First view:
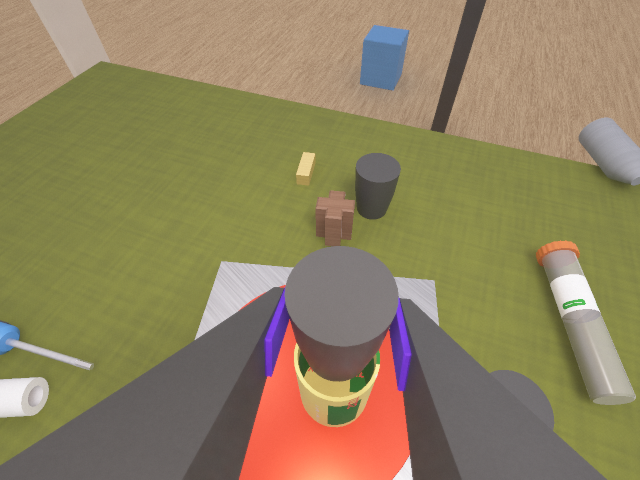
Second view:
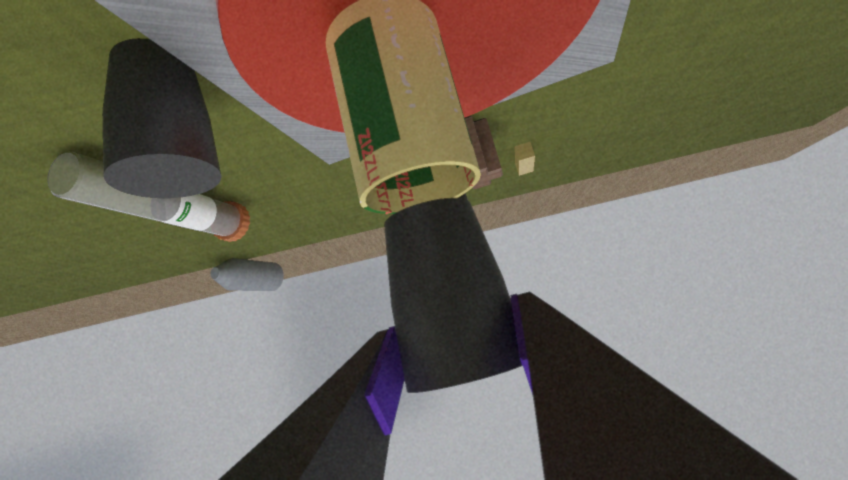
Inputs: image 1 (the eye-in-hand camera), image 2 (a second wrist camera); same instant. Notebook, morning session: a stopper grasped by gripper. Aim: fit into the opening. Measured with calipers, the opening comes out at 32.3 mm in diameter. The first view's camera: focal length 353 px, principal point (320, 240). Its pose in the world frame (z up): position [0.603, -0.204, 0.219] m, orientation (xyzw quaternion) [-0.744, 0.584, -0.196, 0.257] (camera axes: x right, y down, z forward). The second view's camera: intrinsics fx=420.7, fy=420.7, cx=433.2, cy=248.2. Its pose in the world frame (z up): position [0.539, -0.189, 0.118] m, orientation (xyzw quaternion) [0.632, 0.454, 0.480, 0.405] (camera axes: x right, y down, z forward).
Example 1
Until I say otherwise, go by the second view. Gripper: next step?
It's lined up and straight, so slide it straight in.
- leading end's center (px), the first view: (337, 348)
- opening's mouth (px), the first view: (336, 355)
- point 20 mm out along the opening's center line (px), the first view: (338, 336)
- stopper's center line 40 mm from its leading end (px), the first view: (340, 299)
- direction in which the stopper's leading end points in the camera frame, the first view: [0.01, 0.62, 0.79]
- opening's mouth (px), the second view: (420, 190)
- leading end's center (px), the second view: (427, 215)
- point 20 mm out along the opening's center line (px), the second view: (437, 257)
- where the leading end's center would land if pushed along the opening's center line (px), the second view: (421, 190)
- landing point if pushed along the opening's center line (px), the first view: (336, 355)
